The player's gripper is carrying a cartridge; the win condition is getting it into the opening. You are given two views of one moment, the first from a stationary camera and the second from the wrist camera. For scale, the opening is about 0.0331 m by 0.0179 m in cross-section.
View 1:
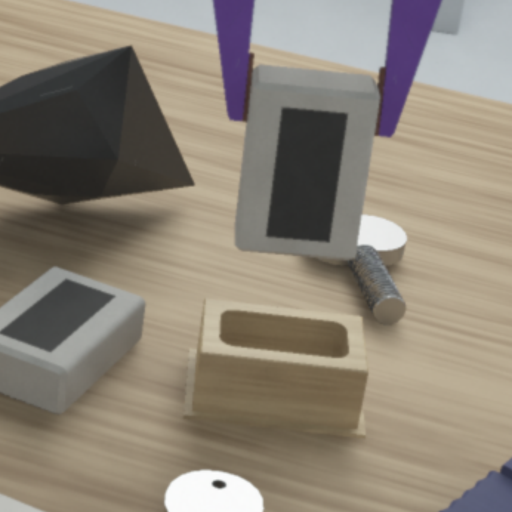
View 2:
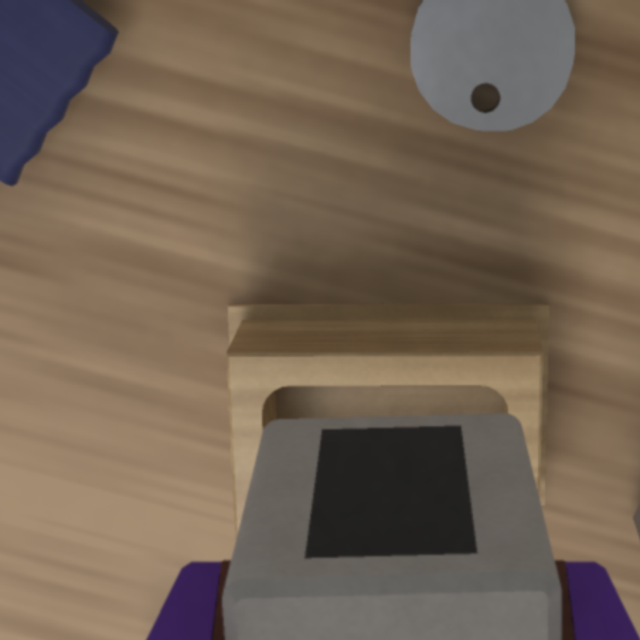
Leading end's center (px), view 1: [294, 244]
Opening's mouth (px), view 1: [284, 333]
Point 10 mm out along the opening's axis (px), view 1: [289, 299]
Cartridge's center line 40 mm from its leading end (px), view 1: [314, 91]
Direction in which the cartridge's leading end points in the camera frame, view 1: [-0.12, 0.91, 0.39]
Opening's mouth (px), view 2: [385, 448]
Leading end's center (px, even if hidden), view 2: [393, 470]
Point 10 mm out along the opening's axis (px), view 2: [382, 475]
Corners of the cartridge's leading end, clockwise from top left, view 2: [273, 426], [510, 419], [510, 513], [279, 519]
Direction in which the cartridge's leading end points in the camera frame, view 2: [0.00, -0.33, 0.94]
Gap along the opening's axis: 30.0 mm
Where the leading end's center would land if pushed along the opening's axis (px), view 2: [399, 390]
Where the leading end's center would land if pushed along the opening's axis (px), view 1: [276, 349]
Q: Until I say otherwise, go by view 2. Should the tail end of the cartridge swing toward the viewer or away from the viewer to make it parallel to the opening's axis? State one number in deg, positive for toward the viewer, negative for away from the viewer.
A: 1
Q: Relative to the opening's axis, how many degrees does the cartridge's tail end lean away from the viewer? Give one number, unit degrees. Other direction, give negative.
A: 1
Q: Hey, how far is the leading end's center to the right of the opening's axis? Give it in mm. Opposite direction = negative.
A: 1.2
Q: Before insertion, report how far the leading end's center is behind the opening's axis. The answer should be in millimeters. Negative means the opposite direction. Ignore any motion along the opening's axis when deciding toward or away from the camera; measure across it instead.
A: -8.4
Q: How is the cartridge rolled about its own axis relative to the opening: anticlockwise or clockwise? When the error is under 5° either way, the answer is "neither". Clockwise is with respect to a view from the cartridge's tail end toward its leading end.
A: neither
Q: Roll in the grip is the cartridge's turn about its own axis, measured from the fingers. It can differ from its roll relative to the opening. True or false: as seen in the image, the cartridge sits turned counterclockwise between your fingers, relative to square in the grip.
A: True
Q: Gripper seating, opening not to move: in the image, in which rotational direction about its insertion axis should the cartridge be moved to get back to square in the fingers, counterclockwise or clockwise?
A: Clockwise
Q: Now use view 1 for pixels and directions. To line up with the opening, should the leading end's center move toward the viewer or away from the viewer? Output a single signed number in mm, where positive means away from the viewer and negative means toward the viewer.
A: 8.4
